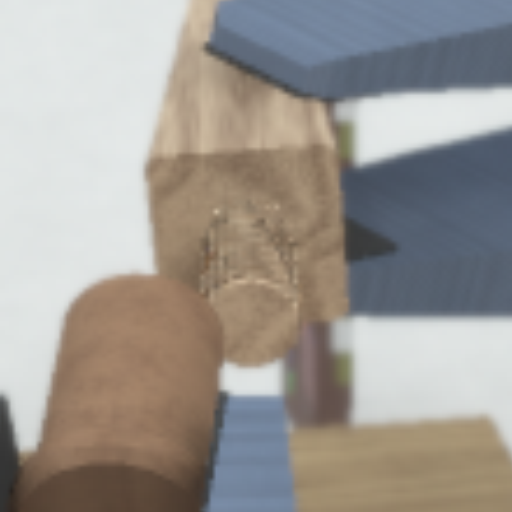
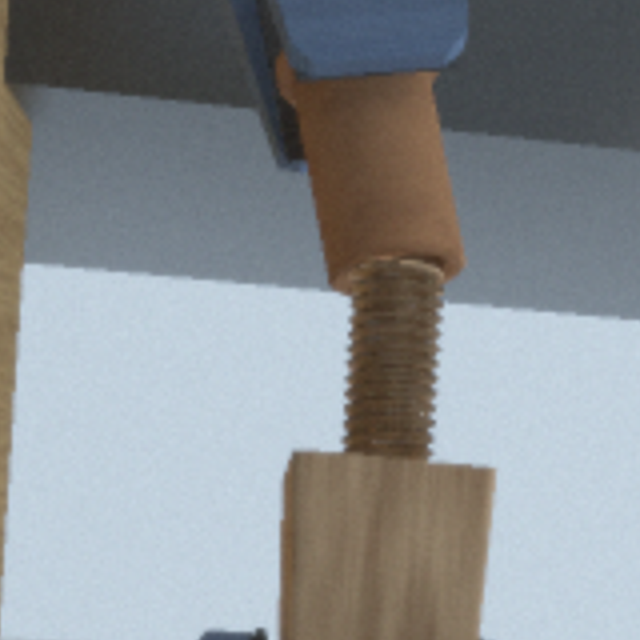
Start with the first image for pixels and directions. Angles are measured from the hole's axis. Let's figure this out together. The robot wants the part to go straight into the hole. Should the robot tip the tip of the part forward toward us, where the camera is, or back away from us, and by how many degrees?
Back away from us, 14 degrees.
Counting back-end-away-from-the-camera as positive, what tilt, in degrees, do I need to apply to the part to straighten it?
-14 degrees
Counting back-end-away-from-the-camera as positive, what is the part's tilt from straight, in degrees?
14 degrees
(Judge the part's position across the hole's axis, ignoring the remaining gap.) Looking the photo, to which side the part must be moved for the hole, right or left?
Left
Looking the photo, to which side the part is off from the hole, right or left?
Right
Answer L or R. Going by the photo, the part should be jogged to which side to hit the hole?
L
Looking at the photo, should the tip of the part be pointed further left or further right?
It should be pointed further left.
